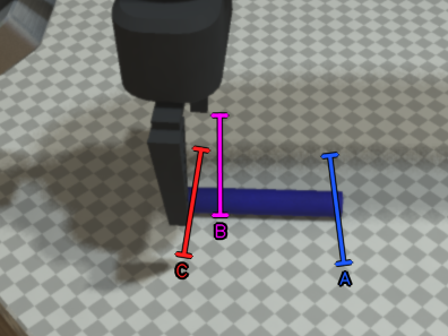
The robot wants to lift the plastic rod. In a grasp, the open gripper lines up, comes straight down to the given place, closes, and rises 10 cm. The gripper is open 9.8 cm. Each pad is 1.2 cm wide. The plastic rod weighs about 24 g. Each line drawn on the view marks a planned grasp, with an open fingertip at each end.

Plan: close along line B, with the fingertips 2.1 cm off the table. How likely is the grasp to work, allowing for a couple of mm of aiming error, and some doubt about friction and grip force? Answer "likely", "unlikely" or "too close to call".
unlikely
